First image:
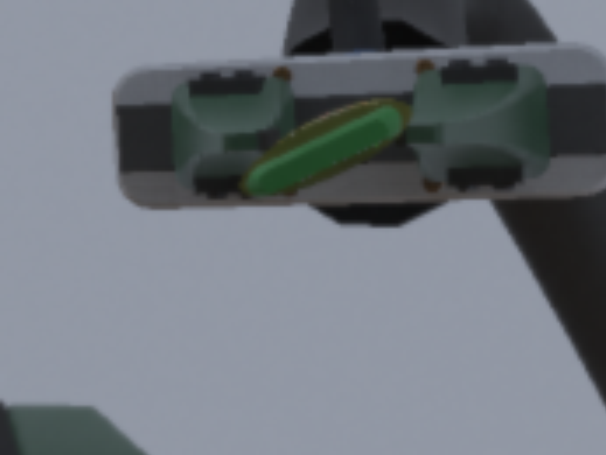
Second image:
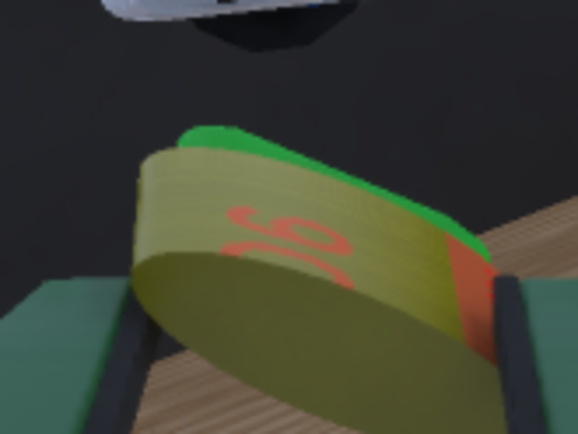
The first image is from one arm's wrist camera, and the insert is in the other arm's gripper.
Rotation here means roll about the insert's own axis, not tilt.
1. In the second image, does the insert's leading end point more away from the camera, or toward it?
Away
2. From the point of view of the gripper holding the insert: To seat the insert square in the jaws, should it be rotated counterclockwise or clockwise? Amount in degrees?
Counterclockwise, 23.6°
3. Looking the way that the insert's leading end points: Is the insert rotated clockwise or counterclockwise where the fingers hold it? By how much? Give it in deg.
Clockwise, 23.6°
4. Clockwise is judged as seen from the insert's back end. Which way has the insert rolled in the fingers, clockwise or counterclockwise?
Clockwise
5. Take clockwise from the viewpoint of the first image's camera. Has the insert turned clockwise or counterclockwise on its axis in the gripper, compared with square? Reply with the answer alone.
Counterclockwise
